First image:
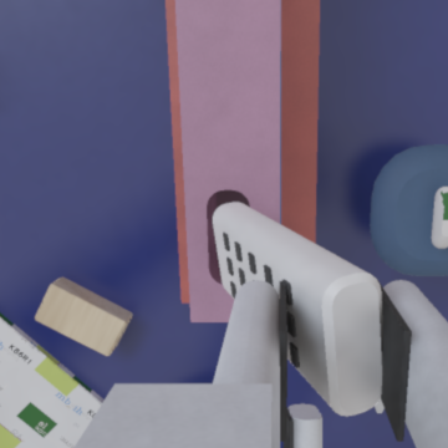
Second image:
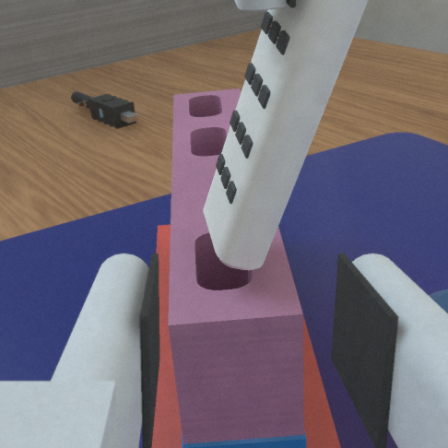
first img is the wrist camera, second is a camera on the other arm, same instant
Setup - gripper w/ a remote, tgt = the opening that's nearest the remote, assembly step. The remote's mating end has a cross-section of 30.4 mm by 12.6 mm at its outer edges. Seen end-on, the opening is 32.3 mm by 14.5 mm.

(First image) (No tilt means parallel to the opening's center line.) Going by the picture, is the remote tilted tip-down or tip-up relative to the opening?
tip-up
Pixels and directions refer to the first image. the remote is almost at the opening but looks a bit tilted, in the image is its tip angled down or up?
its tip is angled up.
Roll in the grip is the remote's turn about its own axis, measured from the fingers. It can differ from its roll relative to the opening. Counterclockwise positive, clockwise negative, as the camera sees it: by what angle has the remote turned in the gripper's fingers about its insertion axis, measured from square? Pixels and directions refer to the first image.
7°
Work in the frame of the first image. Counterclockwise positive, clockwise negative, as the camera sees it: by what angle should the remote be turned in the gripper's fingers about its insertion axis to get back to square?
-7°
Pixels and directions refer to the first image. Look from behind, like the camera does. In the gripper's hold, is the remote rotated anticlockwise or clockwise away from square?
It's rotated anticlockwise by 7 degrees.
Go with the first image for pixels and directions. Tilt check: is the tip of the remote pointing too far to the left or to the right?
left
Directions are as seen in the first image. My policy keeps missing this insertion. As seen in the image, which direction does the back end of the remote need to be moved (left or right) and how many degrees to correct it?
Left, 21 degrees
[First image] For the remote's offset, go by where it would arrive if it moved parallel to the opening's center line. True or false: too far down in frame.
True
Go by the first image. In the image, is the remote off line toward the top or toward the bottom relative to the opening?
Toward the bottom
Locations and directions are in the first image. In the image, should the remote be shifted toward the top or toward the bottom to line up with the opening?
Toward the top
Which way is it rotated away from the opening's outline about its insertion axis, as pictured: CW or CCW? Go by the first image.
CCW
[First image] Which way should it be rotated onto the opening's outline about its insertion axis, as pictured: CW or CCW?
CW
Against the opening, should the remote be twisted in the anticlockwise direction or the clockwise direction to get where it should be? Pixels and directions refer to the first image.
clockwise
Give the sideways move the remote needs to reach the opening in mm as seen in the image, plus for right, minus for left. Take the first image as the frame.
-2.4 mm
